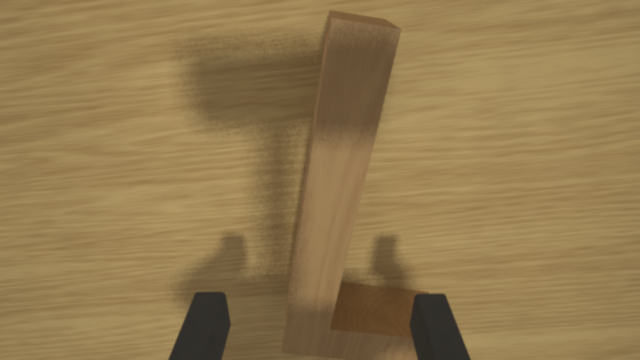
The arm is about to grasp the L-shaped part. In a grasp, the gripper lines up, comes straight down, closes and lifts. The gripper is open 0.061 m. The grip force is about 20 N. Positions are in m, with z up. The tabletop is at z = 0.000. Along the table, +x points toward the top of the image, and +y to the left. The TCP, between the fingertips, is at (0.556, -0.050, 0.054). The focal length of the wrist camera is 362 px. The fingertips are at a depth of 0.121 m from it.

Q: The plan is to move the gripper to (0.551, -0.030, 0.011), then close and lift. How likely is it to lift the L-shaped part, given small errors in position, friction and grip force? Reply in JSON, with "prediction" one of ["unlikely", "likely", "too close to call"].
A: {"prediction": "too close to call"}

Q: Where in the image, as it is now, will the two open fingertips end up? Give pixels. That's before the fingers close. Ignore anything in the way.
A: (206, 240) and (344, 241)

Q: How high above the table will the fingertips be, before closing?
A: 0.011 m

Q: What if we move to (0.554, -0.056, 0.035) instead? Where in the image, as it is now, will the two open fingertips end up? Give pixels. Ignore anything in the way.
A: (255, 273) and (415, 274)

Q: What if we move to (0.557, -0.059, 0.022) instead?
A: (267, 245) and (416, 246)
